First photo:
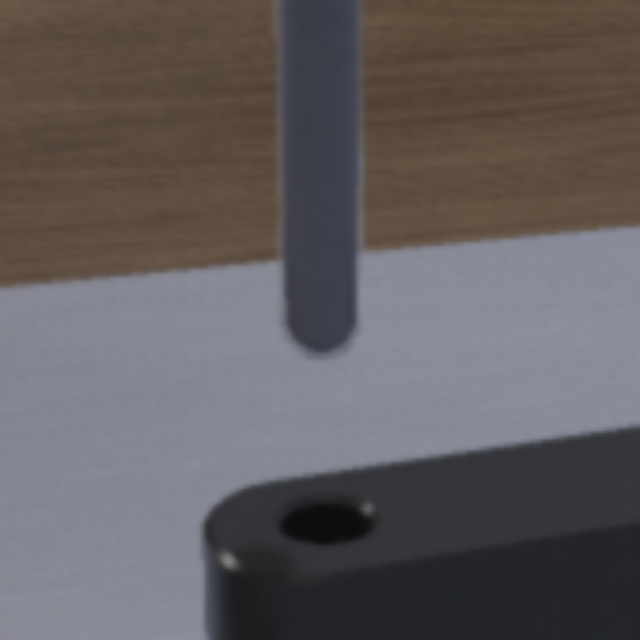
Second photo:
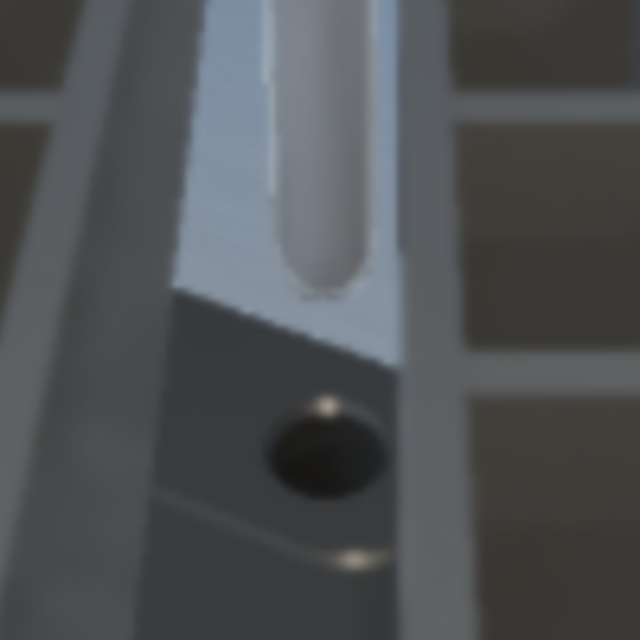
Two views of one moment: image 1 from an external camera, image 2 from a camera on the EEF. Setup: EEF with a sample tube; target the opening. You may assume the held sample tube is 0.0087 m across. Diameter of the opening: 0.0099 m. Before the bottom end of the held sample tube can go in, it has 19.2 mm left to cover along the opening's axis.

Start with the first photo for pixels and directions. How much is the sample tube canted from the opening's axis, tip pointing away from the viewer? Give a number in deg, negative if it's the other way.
0

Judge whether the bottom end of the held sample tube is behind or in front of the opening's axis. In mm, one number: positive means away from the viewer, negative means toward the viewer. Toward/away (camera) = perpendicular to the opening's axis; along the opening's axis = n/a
0.6

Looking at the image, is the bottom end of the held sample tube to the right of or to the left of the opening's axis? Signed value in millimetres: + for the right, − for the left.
-0.5
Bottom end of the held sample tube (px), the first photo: (321, 355)
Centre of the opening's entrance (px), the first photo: (326, 518)
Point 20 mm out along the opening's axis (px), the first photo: (325, 351)
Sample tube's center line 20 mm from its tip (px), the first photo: (320, 179)
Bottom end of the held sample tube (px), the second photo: (324, 286)
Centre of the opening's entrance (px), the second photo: (328, 448)
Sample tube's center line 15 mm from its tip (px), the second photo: (322, 143)
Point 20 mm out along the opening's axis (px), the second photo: (325, 273)
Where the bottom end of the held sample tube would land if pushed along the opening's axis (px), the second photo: (327, 455)
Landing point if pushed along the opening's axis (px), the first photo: (322, 516)
